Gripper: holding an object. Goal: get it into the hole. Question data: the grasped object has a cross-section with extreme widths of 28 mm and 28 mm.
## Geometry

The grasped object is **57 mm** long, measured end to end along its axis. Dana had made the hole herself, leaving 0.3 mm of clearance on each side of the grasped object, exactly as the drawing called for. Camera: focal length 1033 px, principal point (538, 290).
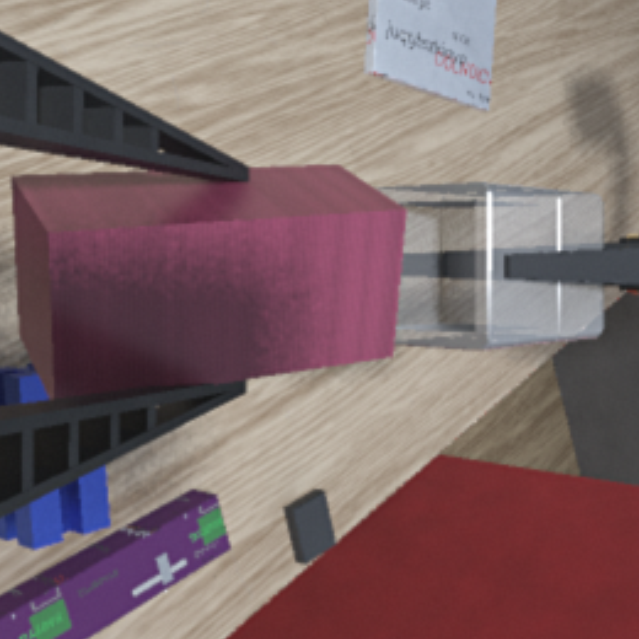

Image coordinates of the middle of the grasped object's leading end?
(364, 257)

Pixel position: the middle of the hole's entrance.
(425, 266)

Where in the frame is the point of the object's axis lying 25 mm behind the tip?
(232, 270)

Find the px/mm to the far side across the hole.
3.4

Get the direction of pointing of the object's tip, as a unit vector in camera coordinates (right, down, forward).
[0.82, -0.10, 0.57]

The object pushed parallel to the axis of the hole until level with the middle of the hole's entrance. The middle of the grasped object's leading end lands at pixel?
(479, 258)

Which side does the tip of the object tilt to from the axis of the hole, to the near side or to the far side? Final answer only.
Near side

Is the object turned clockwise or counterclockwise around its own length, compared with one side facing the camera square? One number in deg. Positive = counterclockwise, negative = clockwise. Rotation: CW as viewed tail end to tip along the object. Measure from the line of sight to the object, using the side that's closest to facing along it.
-22

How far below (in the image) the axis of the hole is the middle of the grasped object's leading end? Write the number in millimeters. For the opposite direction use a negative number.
-1.7

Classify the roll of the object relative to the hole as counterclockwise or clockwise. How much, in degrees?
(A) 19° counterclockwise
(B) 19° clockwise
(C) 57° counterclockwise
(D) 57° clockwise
B

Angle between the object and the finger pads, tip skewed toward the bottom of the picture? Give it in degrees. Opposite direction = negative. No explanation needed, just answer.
-6

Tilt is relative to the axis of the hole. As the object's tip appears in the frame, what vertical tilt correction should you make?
Tip tilted down

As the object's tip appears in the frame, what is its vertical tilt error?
Tip tilted up

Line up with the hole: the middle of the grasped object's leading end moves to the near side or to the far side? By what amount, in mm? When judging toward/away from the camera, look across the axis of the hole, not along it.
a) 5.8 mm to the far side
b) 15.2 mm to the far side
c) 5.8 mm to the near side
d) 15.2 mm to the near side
b

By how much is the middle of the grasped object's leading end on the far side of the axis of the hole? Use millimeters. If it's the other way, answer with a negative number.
-15.2

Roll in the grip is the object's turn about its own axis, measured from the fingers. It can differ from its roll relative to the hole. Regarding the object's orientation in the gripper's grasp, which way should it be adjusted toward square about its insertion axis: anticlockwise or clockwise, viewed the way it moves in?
Anticlockwise

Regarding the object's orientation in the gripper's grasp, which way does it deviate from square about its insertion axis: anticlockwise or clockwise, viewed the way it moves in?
Clockwise

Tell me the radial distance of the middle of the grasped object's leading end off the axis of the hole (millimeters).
15.3
